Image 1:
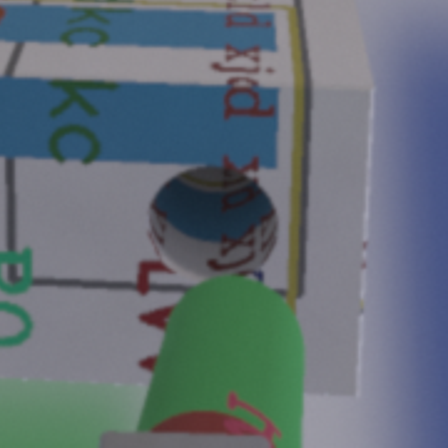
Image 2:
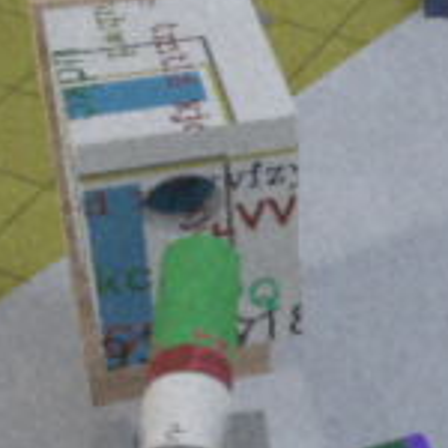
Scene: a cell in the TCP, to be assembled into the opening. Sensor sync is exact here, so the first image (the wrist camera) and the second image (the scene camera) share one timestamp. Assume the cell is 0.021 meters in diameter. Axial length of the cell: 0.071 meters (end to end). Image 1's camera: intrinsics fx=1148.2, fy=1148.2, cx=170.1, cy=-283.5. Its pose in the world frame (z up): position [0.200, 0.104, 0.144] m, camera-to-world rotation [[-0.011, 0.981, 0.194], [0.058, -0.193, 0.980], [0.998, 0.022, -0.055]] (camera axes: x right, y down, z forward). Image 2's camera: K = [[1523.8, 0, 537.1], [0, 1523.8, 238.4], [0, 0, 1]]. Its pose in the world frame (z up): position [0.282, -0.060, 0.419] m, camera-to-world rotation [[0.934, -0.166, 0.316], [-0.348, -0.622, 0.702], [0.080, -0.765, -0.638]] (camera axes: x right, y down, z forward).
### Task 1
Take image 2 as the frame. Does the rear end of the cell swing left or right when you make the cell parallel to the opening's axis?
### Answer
Right

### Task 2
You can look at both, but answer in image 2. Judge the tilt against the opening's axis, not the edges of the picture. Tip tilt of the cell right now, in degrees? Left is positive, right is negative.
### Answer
-16°

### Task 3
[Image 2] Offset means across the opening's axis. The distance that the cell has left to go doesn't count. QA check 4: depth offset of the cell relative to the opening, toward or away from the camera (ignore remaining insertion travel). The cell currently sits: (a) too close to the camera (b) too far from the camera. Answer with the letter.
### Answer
a

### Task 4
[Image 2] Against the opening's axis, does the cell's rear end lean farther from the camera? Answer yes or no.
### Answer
Yes
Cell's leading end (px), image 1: [234, 346]
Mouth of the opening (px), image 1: [212, 225]
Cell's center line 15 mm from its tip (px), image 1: [225, 398]
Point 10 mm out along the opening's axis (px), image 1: [211, 263]
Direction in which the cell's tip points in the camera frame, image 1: [0.13, 0.07, 0.99]
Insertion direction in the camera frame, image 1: [0.06, -0.19, 0.98]
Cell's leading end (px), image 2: [201, 261]
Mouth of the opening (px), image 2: [183, 206]
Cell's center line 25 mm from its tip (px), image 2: [194, 330]
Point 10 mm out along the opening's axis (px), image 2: [190, 228]
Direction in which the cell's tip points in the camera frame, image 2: [-0.09, -0.70, 0.71]
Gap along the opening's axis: 29.0 mm
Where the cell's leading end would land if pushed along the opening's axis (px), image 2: [181, 196]
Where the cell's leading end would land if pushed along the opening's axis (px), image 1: [234, 225]

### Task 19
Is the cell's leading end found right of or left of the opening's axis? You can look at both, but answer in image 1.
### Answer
Right

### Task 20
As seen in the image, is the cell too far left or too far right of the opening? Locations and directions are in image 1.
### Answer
Too far right

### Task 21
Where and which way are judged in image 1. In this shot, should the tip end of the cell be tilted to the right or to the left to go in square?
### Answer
It should be tilted to the left.
